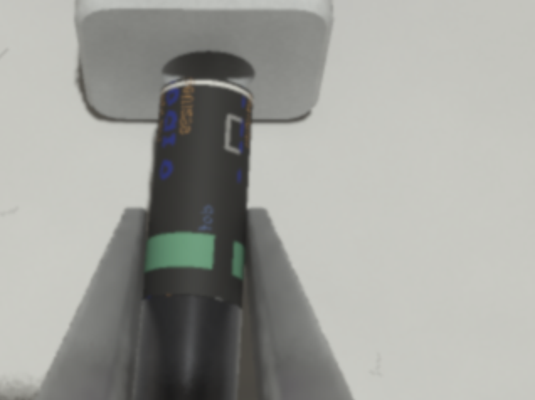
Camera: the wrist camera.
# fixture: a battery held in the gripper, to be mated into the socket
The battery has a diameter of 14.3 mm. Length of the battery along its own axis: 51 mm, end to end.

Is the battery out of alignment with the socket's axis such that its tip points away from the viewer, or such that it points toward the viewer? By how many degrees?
5 degrees toward
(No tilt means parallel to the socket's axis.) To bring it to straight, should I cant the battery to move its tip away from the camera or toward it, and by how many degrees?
Tip away from the camera, 5°
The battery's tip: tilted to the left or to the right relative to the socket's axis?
right
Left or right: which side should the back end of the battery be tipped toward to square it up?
Right
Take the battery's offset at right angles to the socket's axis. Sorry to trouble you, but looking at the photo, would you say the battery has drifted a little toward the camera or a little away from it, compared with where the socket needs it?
toward
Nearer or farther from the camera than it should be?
nearer
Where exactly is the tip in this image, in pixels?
(206, 93)
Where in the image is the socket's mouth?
(208, 74)
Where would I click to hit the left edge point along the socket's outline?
(161, 74)
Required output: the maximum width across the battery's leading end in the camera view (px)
92
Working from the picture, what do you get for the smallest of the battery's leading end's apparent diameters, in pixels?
36
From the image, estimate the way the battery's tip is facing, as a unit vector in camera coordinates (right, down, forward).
[0.07, -0.90, 0.44]
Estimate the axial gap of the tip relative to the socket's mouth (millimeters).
5
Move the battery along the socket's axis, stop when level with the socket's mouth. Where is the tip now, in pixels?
(206, 63)
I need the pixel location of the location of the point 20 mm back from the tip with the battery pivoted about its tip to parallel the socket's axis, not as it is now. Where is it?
(207, 215)
